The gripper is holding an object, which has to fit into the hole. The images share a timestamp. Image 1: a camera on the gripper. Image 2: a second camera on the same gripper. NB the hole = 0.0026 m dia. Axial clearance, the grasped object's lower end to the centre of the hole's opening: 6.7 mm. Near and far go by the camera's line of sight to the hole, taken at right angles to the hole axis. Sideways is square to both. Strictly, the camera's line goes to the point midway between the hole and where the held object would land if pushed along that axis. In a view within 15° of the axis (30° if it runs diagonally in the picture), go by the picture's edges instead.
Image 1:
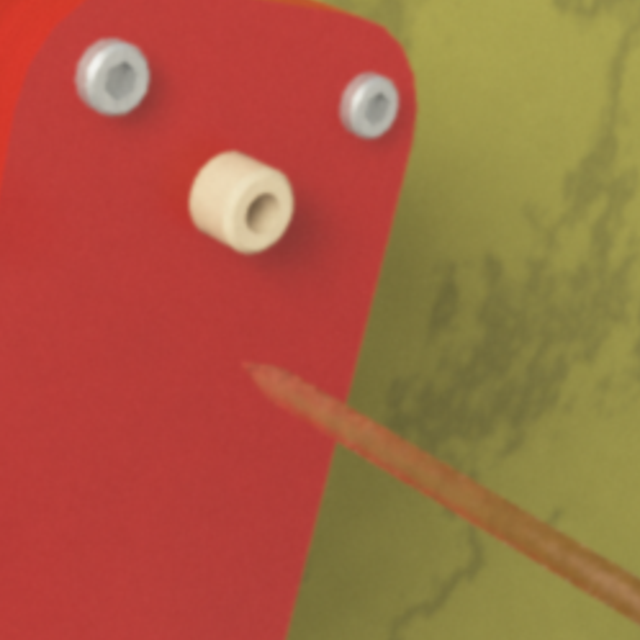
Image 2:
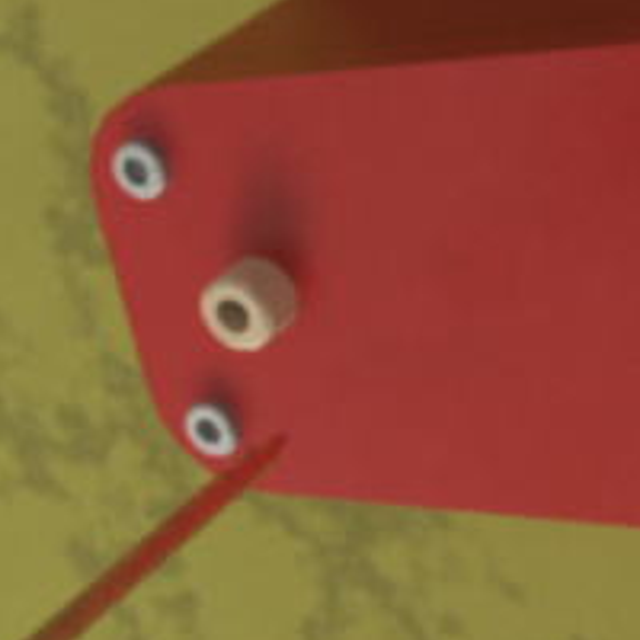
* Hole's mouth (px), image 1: (262, 213)
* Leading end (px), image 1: (244, 364)
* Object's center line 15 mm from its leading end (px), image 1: (427, 474)
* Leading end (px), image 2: (286, 434)
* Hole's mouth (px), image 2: (232, 316)
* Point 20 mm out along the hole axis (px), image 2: (55, 455)
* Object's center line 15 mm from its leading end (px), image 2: (152, 551)
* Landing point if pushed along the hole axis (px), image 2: (341, 387)
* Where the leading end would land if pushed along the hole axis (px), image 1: (173, 322)
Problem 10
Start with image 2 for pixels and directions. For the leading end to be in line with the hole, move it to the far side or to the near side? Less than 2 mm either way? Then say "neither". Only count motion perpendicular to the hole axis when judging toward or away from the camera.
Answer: Far side
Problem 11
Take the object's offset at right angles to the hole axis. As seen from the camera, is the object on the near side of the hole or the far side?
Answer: near
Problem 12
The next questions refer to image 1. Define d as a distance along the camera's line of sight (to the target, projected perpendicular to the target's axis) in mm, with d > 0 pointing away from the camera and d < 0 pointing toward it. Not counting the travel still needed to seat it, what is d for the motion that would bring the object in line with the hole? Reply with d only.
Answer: 2.1
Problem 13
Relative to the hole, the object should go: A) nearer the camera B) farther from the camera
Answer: B
